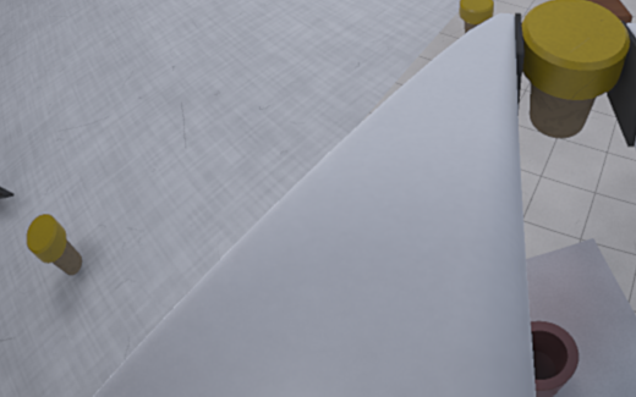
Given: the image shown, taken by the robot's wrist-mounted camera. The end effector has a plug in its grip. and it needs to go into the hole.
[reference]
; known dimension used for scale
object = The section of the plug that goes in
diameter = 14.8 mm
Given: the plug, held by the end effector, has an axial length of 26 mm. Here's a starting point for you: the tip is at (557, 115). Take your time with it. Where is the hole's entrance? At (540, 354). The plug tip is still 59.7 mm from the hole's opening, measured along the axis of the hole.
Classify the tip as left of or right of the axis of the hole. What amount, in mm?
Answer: left, 11.6 mm
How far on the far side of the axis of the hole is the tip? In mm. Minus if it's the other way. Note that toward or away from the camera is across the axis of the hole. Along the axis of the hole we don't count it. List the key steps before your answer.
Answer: Tip at (557, 115), hole at (540, 354)
Gap along the axis ≈ 59.7 mm
Pushed straight in, it lands at (532, 240)
Its miss has a component of 109.5 px farther from the camera
Scale that way ≈ 2.95 px/mm
Offset = 109.5 / 2.95 = 37.1 mm
Final answer: +37.1
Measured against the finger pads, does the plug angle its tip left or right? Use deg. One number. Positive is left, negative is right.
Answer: 0
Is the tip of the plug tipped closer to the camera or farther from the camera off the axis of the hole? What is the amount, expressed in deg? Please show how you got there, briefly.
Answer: Tip at (557, 115)
20 mm back along its center line: (572, 51)
If it were straight, that would be at (570, 46)
The difference has a component of 4.3 px closer to the camera
At about 3.07 px/mm, that's 4.3 / 3.07 = 1.4 mm
Its top leans asin(1.4 / 20) = 4° that way, so its tip points farther from the camera
Final answer: farther, 4°
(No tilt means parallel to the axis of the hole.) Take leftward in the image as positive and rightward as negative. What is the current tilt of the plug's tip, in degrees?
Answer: 2°
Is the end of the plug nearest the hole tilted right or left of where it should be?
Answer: left
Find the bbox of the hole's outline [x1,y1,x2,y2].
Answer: [512, 330, 567, 379]
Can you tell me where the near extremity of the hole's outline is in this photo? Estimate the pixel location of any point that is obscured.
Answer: (533, 379)
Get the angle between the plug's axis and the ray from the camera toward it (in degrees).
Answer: 40°
